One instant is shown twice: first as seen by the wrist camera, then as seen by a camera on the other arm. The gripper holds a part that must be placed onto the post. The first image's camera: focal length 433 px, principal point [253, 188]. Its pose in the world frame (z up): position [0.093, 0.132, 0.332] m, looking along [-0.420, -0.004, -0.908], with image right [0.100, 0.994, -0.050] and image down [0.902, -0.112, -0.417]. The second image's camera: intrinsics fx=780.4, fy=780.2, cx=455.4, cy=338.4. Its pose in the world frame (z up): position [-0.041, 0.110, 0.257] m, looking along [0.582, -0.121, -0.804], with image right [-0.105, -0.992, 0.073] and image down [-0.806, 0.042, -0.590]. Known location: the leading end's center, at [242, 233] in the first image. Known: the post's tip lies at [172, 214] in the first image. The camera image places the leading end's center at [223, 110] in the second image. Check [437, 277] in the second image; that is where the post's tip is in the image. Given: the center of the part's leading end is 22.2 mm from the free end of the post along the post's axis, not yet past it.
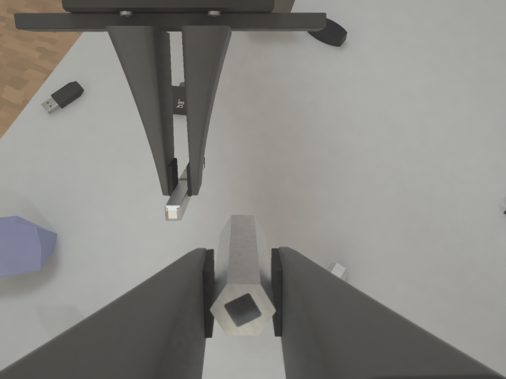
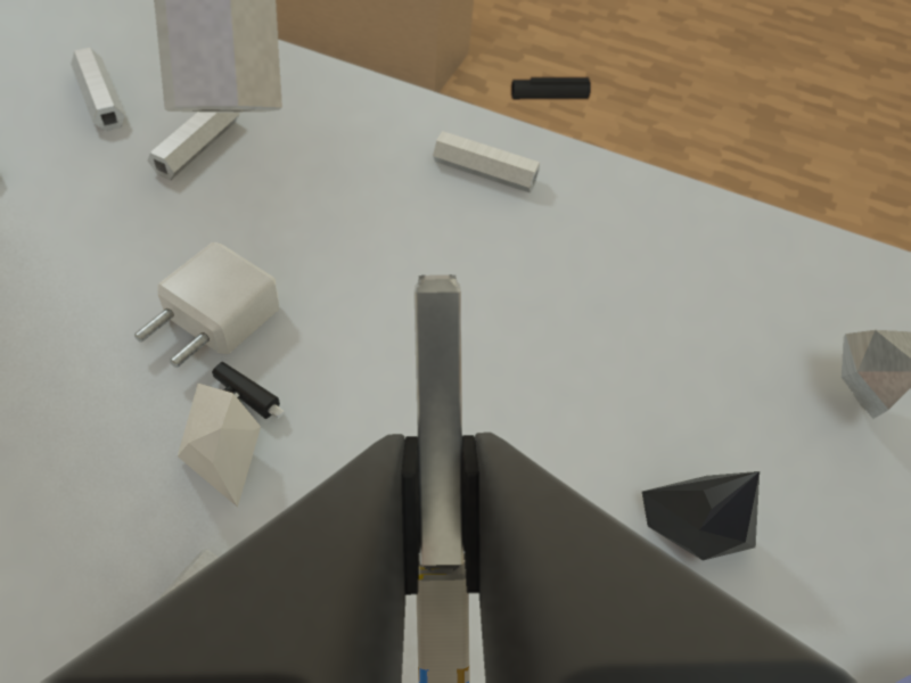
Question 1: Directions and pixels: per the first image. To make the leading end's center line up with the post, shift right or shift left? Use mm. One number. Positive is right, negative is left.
-26.2

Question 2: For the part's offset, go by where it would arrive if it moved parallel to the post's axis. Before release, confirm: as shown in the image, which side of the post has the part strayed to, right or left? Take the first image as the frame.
Right

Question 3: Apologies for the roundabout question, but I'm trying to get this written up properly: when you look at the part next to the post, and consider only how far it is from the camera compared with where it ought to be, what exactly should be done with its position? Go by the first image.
Move it farther from the camera

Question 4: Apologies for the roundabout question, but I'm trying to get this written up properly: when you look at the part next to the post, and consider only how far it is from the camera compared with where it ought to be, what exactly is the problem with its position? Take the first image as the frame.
It's too close to the camera

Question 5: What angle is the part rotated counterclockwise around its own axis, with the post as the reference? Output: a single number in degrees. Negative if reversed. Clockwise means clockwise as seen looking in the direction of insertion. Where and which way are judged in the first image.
28
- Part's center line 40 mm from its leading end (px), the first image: [242, 289]
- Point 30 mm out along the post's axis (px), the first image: [158, 243]
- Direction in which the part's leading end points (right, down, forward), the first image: [-0.03, -0.26, 0.97]
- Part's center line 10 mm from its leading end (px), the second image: [216, 28]
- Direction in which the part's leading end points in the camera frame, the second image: [0.01, 0.97, 0.25]
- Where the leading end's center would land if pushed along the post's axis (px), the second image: [237, 280]
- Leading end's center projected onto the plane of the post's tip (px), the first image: [242, 212]

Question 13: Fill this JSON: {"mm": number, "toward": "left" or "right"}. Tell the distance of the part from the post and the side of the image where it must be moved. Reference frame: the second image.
{"mm": 27.0, "toward": "right"}

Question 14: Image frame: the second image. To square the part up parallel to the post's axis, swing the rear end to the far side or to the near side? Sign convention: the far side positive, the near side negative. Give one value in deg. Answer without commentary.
0
